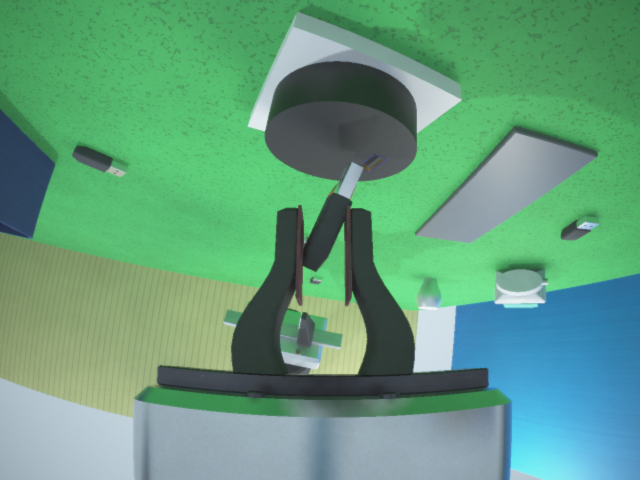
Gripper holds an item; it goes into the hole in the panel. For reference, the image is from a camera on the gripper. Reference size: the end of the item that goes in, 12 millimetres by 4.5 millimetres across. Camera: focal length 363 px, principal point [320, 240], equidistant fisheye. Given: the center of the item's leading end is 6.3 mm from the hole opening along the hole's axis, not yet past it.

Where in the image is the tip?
[354, 167]
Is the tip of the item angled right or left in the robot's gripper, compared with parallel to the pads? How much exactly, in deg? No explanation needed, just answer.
24 deg right
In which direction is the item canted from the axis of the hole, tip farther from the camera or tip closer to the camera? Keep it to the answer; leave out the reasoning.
closer
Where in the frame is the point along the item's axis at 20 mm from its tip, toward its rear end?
[330, 220]
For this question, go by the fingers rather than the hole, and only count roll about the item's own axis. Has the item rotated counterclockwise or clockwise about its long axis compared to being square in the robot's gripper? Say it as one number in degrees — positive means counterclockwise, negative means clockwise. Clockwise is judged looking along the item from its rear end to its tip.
-9
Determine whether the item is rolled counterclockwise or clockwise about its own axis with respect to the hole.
counterclockwise
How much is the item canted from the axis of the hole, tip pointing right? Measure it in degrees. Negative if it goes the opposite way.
+19
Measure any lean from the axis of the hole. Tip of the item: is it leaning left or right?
Right.
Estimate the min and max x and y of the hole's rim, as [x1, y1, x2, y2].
[357, 154, 386, 171]
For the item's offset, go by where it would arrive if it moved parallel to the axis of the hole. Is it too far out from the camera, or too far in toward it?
Too far in toward the camera, 7.5 mm.
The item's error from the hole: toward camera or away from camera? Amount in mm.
Toward camera, 7.5 mm.
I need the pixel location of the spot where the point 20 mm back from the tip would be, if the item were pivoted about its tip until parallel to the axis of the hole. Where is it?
[348, 222]
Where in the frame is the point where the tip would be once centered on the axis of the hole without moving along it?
[370, 178]
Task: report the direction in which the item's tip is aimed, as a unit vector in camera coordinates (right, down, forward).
[0.41, -0.91, 0.05]
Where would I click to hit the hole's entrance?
[371, 163]
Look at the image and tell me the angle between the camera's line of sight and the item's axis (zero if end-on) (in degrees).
74
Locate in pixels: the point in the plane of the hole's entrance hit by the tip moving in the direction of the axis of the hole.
[355, 152]
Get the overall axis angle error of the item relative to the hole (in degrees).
21
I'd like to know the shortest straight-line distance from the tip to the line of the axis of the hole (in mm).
9.7
